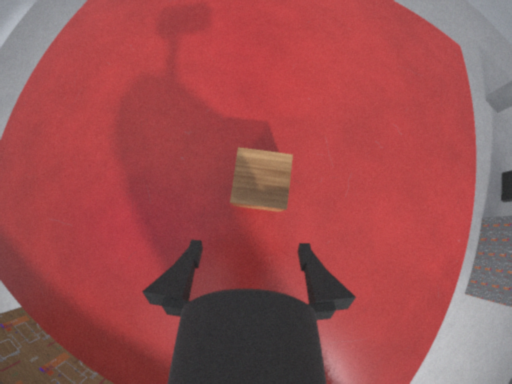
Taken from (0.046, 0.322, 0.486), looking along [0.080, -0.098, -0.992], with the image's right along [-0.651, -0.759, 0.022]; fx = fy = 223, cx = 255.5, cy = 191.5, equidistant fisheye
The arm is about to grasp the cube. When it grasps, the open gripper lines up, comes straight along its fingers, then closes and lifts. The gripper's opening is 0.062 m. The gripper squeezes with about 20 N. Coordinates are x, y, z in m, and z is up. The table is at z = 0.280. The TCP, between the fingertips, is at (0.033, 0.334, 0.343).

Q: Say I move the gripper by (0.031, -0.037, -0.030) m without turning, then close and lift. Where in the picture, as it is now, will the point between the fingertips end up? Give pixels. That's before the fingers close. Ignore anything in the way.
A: (260, 180)

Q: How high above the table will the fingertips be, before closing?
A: 0.033 m

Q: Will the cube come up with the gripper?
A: Yes.

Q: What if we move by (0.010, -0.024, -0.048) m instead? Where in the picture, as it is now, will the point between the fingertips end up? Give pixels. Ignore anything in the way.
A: (264, 213)

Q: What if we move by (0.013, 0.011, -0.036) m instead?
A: (229, 238)

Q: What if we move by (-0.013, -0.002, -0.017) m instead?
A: (264, 255)

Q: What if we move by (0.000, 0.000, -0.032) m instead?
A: (250, 241)

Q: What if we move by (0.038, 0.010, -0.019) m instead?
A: (206, 211)

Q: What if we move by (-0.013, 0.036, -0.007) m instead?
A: (222, 291)

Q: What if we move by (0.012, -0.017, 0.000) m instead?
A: (257, 214)

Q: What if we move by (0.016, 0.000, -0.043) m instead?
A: (238, 226)
